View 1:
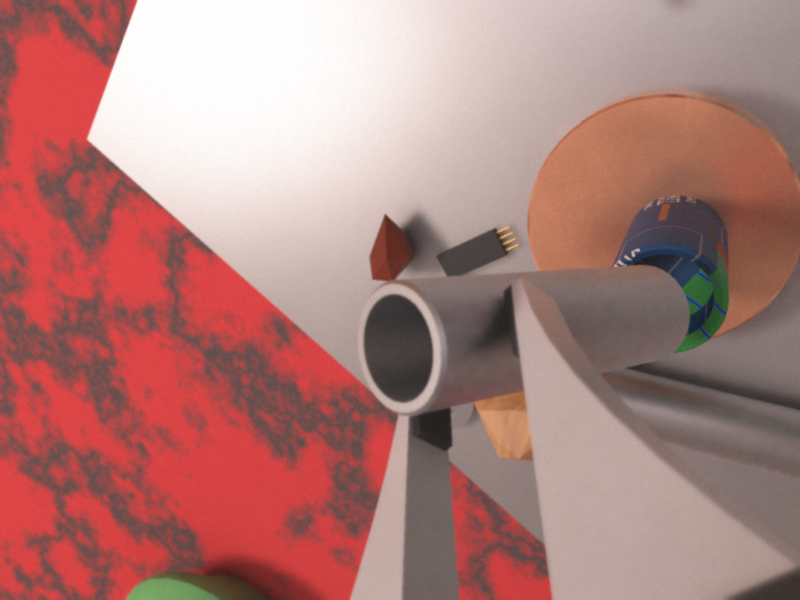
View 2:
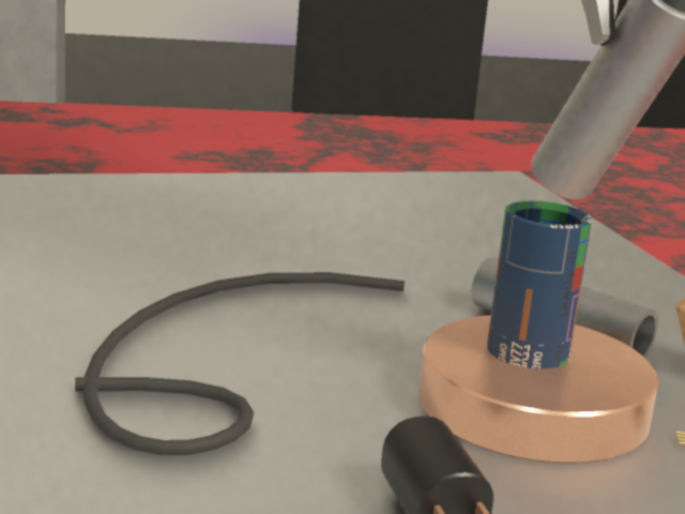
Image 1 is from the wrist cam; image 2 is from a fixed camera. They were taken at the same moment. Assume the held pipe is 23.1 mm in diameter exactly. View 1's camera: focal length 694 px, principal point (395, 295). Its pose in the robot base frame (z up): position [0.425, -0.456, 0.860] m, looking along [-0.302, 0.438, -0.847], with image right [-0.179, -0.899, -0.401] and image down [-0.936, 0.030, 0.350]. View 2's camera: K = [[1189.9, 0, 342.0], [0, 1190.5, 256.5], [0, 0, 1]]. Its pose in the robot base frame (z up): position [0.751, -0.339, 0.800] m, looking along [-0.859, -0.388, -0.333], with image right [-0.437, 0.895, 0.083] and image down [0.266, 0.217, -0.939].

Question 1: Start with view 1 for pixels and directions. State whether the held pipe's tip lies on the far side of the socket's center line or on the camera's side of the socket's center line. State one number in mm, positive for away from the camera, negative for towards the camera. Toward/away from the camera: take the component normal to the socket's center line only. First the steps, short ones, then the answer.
View 1: tip at (642, 313), socket at (663, 300)
View 2: tip at (562, 174), socket at (548, 213)
Let g be the gap along the axis, d the offset away from view 1's camera, and s the offset to the right in view 1
s ≈ -4.0 mm
In view 1 it looks 3.9 mm out along the axis: 0.36 g + 0.93 d + 0.03 s = 3.9
In view 2 it looks 13.7 mm out along the axis: 0.96 g + 0.24 d + 0.14 s = 13.7
Solving: g = 15.2 mm, d = -1.6 mm
Answer: -1.6
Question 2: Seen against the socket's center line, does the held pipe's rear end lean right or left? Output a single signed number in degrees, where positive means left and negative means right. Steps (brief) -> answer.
Tip at (642, 313)
50 mm back along its center line: (502, 333)
If it were straight, that would be at (615, 418)
The difference has a component of 130.1 px left
At about 5.53 px/mm, that's 130.1 / 5.53 = 23.5 mm
Its rear end leans asin(23.5 / 50) = 28° that way, so its tip points right
Answer: +28
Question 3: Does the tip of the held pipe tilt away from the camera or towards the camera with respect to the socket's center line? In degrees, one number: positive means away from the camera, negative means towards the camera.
+10
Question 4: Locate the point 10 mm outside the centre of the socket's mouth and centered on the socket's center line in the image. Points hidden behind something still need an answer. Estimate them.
(660, 315)
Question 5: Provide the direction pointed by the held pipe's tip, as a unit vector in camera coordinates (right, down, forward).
[0.77, -0.06, 0.64]
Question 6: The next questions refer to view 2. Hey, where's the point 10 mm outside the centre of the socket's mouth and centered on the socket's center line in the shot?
(552, 185)
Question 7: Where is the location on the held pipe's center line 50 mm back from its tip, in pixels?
(633, 63)
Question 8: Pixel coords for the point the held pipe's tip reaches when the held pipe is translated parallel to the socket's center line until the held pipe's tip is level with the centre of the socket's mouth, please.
(555, 216)
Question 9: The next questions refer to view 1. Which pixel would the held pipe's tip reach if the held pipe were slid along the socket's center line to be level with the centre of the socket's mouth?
(648, 291)
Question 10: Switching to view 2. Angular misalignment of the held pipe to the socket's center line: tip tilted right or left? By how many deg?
left, 19°
